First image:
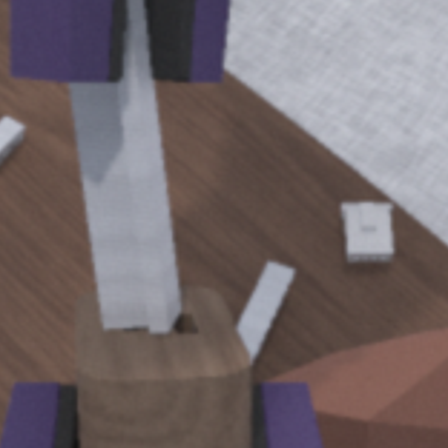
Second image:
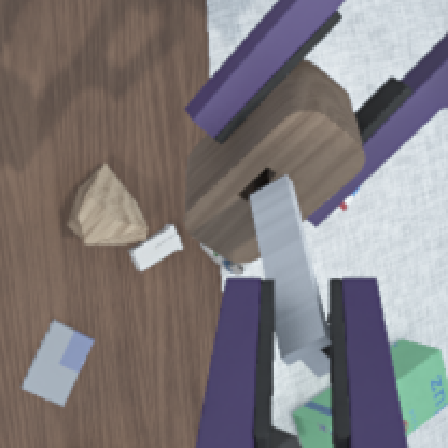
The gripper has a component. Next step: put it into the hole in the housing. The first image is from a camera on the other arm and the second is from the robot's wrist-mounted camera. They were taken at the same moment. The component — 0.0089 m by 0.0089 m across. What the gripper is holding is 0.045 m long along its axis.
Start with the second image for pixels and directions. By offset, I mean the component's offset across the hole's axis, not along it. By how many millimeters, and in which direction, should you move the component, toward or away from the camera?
1.3 mm toward the camera

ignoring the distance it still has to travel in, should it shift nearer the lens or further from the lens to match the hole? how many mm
nearer the lens, 1.3 mm

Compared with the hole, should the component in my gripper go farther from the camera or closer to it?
It should go closer to the camera.

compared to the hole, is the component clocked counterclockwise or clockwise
clockwise

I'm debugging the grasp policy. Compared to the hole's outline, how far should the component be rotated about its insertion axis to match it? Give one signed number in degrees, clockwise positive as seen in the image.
-15°

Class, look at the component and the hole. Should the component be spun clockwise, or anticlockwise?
anticlockwise

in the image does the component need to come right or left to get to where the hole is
left

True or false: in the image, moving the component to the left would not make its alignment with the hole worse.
True

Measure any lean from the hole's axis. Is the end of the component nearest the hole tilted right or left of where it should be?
left

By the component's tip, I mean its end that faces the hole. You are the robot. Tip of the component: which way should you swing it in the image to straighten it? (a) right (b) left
a

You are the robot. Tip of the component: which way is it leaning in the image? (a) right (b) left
b

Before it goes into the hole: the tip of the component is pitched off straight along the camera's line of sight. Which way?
Toward the lens
